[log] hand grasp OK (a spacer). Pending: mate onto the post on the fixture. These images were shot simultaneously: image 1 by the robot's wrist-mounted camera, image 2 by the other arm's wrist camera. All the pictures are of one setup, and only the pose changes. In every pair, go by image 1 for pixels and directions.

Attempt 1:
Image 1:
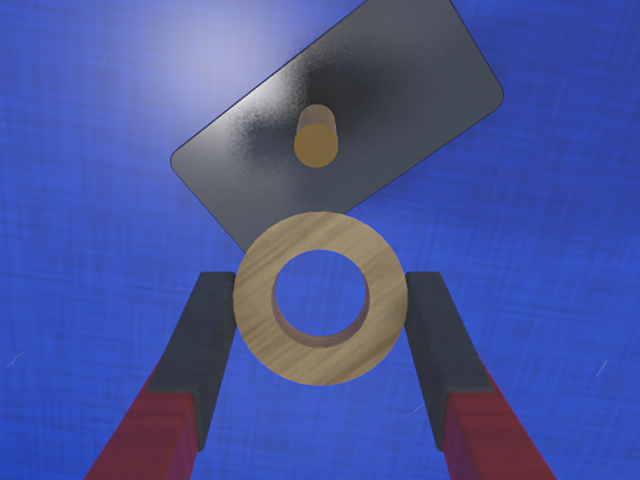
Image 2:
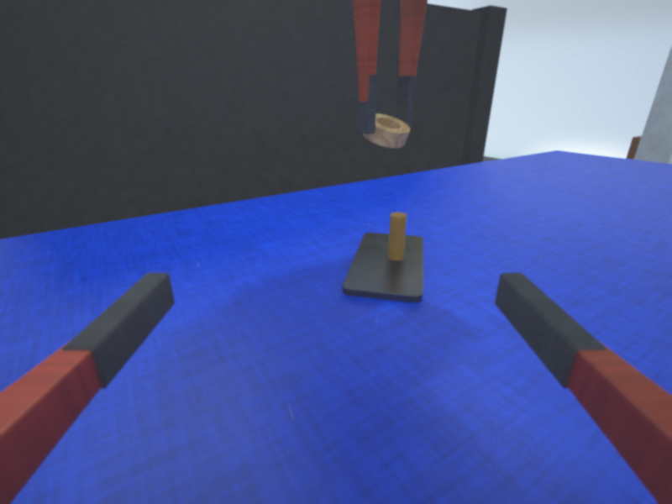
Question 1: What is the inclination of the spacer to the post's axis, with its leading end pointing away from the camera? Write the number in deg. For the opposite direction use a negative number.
20.7
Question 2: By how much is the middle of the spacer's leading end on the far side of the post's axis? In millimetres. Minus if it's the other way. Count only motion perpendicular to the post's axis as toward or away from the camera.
17.3
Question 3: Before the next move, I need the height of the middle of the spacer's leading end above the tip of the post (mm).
53.6 mm

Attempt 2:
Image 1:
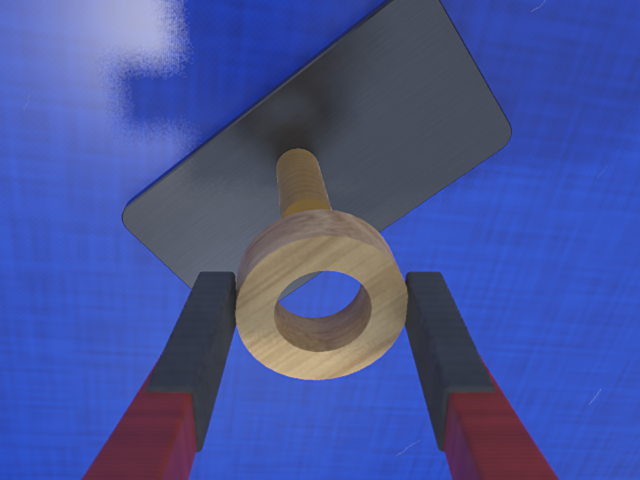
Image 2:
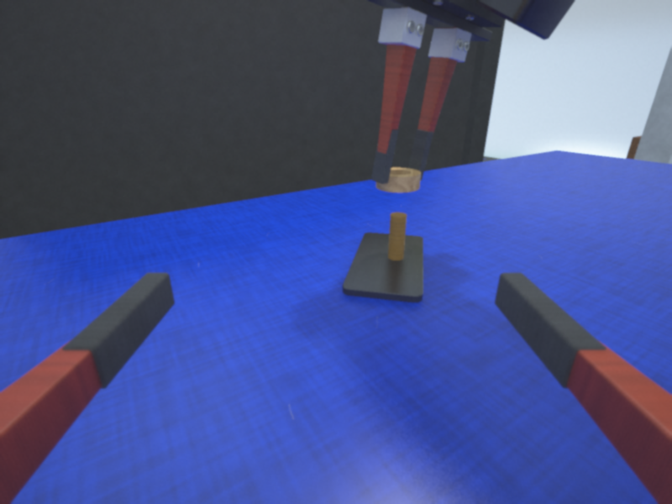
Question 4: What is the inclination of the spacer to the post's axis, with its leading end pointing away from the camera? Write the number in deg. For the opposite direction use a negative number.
0.0
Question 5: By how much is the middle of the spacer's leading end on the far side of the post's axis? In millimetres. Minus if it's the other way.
2.6
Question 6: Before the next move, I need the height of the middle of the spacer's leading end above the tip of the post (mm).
20.3 mm
